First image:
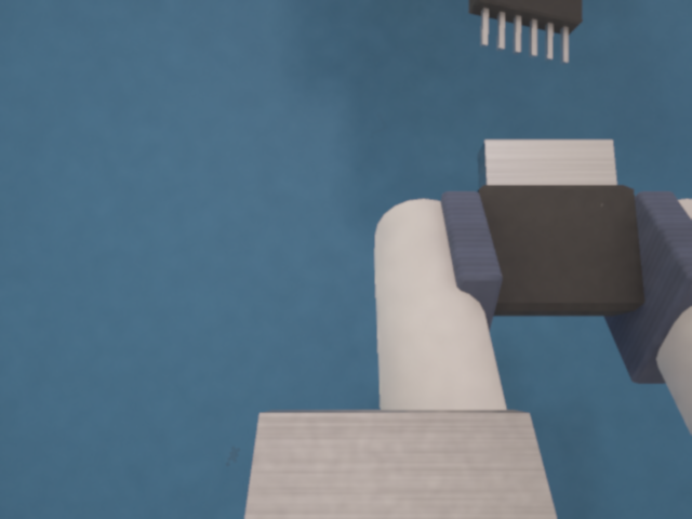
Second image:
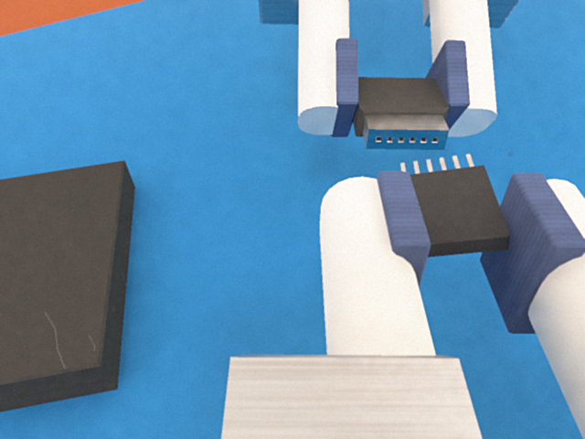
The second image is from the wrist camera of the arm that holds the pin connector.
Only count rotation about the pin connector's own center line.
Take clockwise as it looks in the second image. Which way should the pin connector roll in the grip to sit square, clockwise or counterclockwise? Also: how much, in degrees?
clockwise, 13 degrees
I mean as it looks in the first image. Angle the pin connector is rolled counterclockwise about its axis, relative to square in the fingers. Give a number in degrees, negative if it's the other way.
-13
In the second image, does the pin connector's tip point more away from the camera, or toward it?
away
